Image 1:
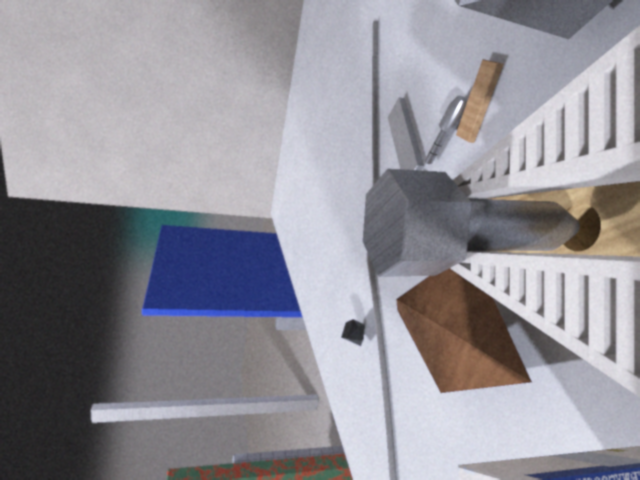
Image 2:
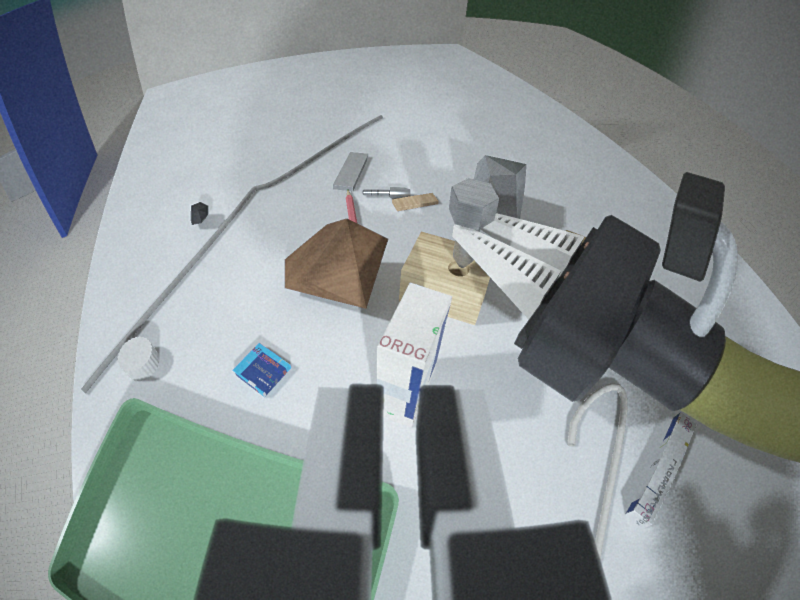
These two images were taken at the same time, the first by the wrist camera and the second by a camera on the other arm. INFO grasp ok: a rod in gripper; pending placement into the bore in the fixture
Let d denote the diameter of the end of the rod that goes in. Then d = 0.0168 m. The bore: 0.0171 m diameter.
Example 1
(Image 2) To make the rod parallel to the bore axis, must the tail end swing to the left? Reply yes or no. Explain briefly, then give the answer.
Leading end at [462, 264]
50 mm back along its center line: [470, 216]
If it were straight, that would be at [473, 214]
The difference has a component of 2.0 px to the left
At about 1.44 px/mm, that's 2.0 / 1.44 = 1.4 mm
Its tail end leans asin(1.4 / 50) = 2° that way, so its leading end points to the right
So: no
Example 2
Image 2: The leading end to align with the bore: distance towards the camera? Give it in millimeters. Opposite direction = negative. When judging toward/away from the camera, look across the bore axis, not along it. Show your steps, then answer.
Image 2: leading end at [462, 264], bore at [458, 268]
Image 1: leading end at [571, 226], bore at [578, 227]
Let g be the gap along the axis, d the offset away from image 2's camera, and s the offset to the right in image 2
s ≈ 2.0 mm
In image 2 it looks 3.4 mm out along the axis: 0.71 g + 0.7 d = 3.4
In image 1 it looks -0.2 mm across the axis (down is positive): -0.85 d - 0.52 s = -0.2
Solving: g = 5.8 mm, d = -1.0 mm
So: -1.0
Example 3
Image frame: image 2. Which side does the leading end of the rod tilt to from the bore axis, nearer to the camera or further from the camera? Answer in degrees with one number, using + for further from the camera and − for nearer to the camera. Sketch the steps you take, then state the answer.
If it were straight, the rod would be seen about 46° from end-on
It's seen about 43° from end-on
Its tail end leans 46 - 43 = 3° nearer to the camera, so its leading end points further from the camera
So: +3
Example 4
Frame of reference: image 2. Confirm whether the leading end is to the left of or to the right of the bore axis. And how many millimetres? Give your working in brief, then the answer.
Leading end at [462, 264], bore at [458, 268]
Gap along the axis ≈ 5.7 mm
Pushed straight in, it lands at [460, 270]
Its miss has a component of 2.5 px to the right
Scale that way ≈ 1.26 px/mm
Offset = 2.5 / 1.26 = 2.0 mm
So: right, 2.0 mm
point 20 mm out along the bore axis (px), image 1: [533, 223]
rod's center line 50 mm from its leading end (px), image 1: [446, 224]
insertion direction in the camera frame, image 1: [0.95, 0.07, 0.29]
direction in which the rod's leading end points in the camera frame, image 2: [0.00, 0.60, 0.80]
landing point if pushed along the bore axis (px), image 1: [584, 227]
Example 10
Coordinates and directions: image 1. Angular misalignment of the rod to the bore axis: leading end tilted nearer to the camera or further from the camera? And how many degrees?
0°
